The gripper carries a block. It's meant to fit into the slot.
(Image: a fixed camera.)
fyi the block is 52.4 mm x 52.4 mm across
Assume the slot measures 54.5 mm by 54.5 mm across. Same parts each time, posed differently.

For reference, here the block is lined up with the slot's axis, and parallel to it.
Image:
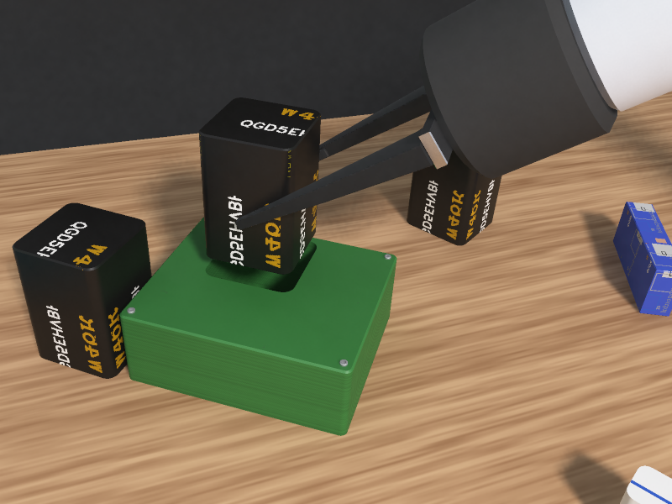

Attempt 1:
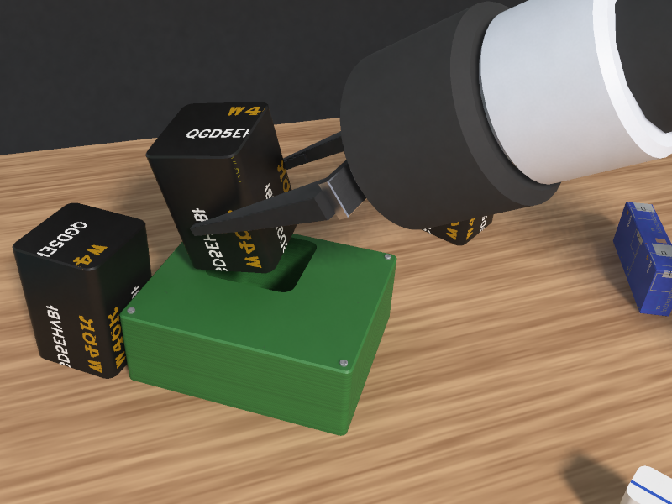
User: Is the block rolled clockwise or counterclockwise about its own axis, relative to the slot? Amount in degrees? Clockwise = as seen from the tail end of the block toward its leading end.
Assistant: 0 deg
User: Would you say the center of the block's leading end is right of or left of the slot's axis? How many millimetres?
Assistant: Left, 9 mm
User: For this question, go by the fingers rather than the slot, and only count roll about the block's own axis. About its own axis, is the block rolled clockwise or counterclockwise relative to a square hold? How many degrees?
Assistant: Counterclockwise, 17 deg
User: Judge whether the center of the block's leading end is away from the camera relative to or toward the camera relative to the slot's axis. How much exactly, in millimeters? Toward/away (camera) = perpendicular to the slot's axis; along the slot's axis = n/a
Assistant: Toward, 2 mm
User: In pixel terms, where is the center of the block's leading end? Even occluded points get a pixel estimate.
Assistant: (247, 241)
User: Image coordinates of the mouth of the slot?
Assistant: (262, 258)
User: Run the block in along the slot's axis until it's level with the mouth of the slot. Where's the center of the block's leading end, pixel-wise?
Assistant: (247, 259)
